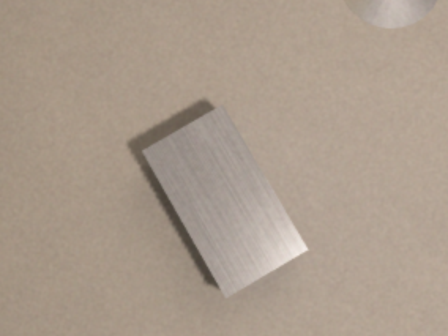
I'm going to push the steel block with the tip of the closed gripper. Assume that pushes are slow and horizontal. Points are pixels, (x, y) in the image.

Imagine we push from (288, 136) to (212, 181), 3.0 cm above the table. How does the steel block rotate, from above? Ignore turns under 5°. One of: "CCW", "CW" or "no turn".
CCW
